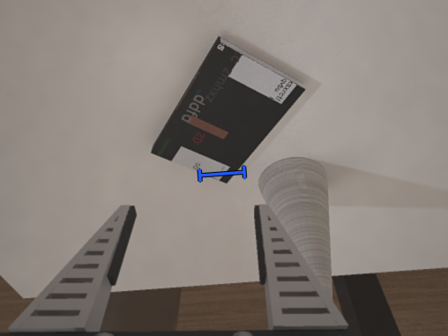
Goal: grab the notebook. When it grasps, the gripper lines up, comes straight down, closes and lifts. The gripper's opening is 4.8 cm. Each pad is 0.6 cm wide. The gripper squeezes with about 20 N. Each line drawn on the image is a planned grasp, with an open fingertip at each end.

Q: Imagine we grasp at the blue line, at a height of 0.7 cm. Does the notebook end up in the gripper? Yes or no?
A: No
